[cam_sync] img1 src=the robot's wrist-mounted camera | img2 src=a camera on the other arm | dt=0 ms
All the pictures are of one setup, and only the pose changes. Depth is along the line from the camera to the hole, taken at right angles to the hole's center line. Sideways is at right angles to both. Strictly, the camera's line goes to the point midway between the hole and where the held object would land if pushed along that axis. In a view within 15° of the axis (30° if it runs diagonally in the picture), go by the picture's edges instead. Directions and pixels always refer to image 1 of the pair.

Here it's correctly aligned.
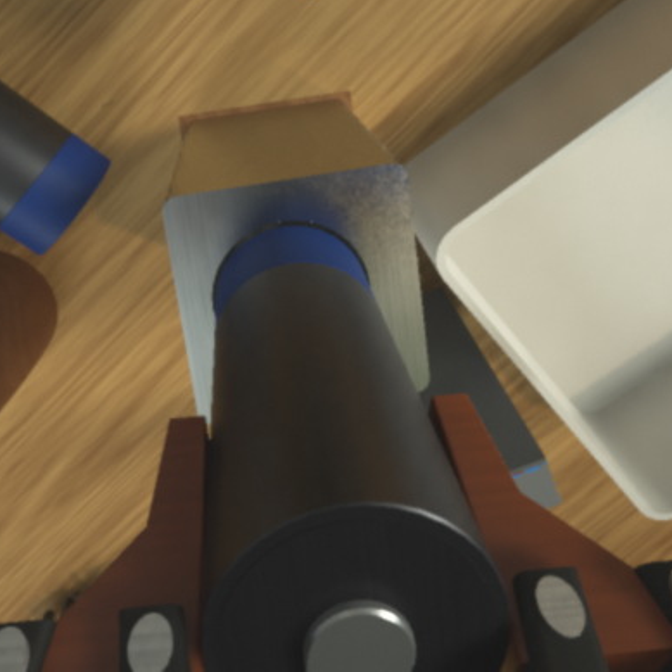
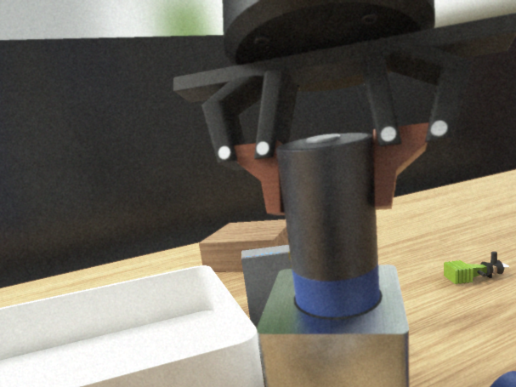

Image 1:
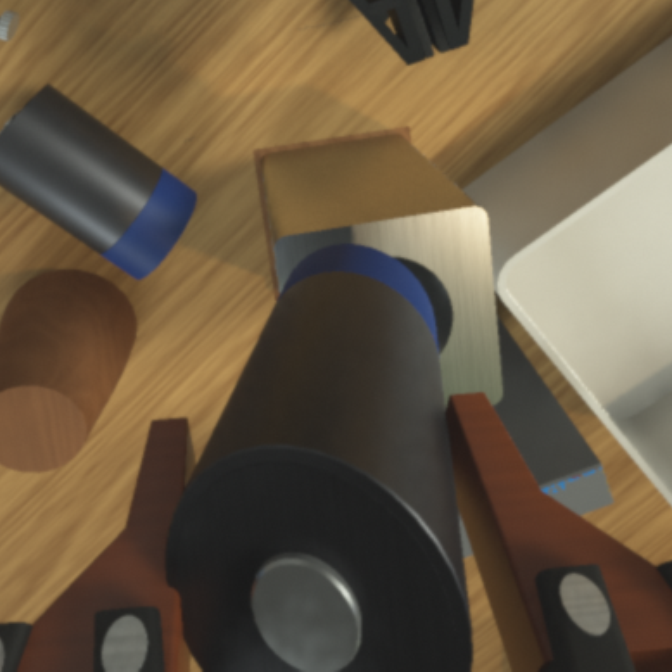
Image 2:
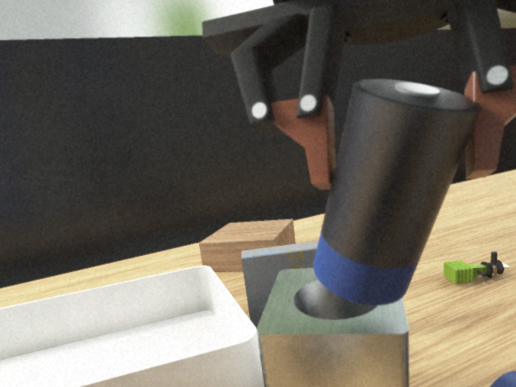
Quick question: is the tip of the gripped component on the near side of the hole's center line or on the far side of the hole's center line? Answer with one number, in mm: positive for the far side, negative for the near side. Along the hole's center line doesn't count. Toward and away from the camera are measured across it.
-15.4
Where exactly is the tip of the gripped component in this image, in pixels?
(355, 319)
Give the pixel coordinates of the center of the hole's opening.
(384, 321)
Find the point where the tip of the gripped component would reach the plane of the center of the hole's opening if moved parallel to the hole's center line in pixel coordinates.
(340, 278)

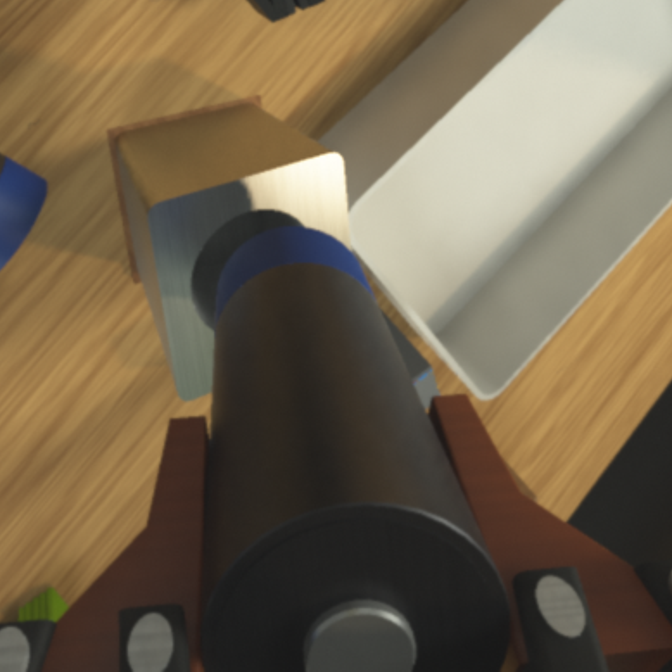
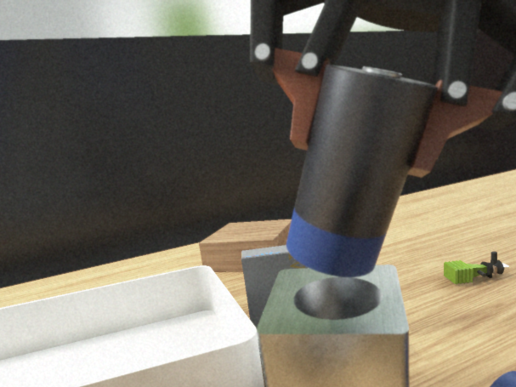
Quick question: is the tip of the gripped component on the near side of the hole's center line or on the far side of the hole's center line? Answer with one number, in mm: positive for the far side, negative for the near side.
-5.8
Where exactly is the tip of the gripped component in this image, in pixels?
(291, 296)
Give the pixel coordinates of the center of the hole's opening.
(256, 273)
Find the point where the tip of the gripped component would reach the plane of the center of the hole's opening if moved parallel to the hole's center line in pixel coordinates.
(255, 249)

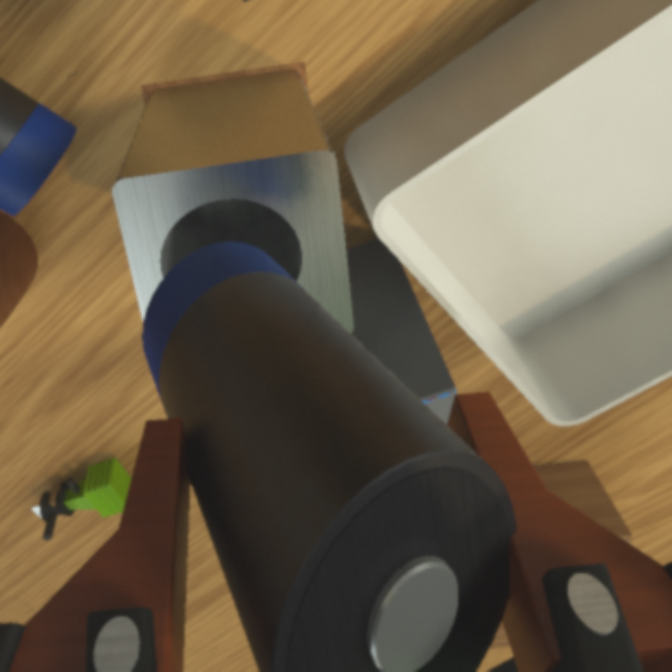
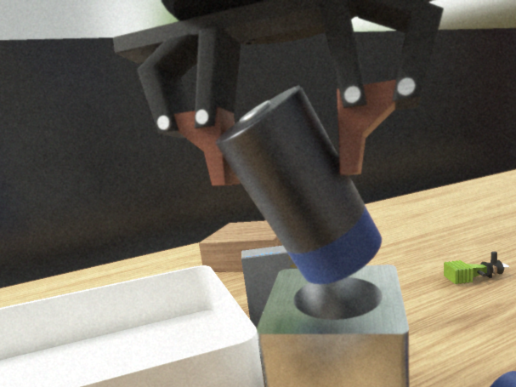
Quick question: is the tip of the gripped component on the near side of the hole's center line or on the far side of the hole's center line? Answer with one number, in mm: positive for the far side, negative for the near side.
0.3
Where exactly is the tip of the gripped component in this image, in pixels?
(218, 317)
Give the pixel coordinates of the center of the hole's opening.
(231, 261)
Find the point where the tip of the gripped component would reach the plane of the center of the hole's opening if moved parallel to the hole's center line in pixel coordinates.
(219, 263)

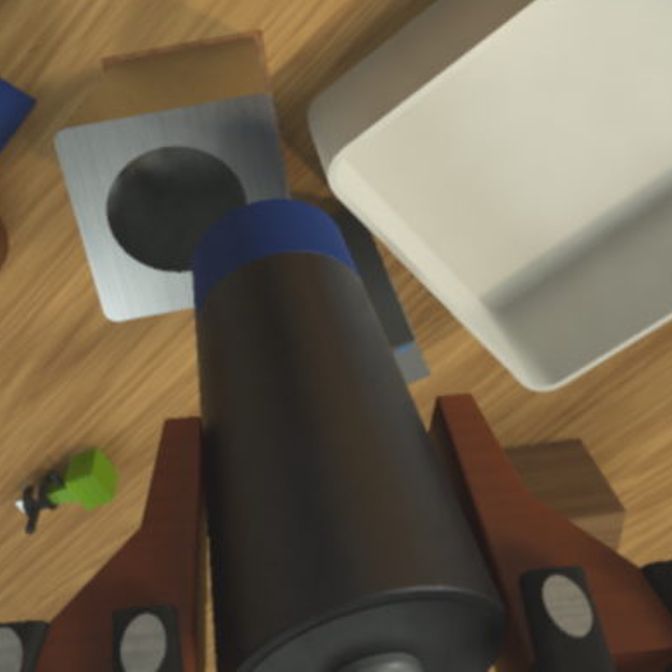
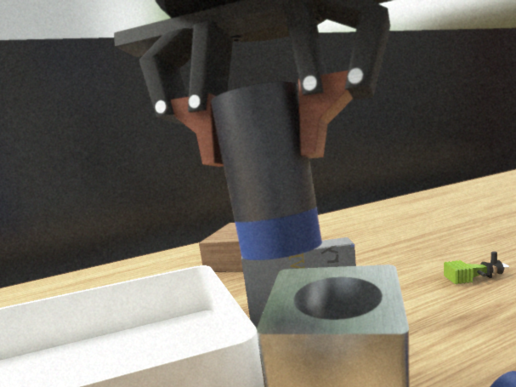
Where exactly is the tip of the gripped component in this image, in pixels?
(269, 260)
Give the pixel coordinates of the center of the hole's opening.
(177, 211)
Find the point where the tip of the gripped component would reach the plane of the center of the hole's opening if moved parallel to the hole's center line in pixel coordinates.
(262, 211)
